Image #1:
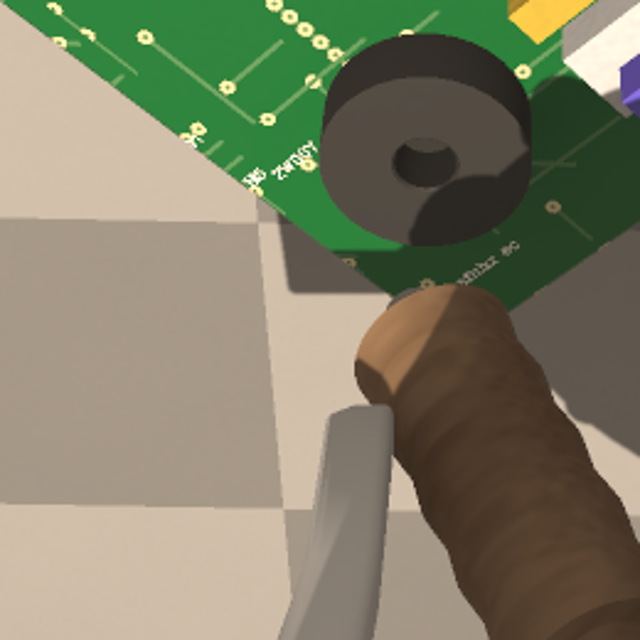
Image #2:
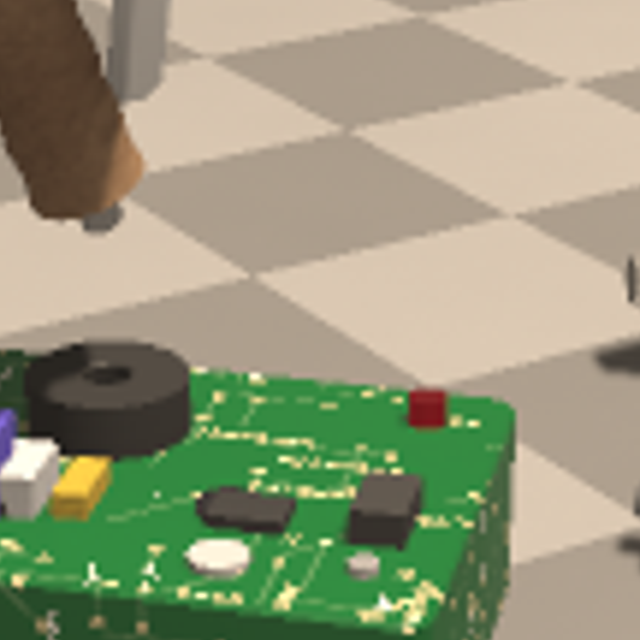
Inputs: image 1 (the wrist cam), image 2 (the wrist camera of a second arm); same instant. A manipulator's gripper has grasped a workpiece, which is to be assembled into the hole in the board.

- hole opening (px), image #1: (425, 165)
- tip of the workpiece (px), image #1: (411, 309)
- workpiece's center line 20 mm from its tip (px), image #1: (510, 490)
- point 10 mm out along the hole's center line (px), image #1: (421, 246)
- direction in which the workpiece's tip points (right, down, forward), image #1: [-0.37, -0.65, 0.66]
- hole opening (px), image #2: (107, 373)
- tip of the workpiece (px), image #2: (103, 221)
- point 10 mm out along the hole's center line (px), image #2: (105, 283)
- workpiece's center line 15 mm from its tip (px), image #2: (51, 99)
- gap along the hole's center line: 0.0162 m
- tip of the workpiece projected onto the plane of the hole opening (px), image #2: (107, 369)
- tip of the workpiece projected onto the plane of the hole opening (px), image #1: (419, 173)
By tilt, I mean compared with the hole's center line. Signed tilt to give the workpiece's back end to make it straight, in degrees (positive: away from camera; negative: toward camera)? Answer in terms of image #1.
+3°
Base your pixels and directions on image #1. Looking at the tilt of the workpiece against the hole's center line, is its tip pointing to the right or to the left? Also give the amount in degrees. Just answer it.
22° left
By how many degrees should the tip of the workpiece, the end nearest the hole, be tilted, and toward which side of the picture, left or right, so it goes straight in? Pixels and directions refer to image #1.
22° to the right
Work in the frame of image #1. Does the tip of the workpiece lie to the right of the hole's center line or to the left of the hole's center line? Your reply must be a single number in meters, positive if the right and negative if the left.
-0.0005
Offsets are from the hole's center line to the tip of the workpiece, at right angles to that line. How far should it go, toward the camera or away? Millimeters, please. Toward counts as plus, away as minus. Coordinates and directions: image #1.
+0.9 mm
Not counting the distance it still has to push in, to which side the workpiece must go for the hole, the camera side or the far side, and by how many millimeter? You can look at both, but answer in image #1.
To the camera side, 0.9 mm.
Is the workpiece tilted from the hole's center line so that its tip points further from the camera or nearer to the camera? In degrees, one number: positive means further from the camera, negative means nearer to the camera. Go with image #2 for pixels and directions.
12
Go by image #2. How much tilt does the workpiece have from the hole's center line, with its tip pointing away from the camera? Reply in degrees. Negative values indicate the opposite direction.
12
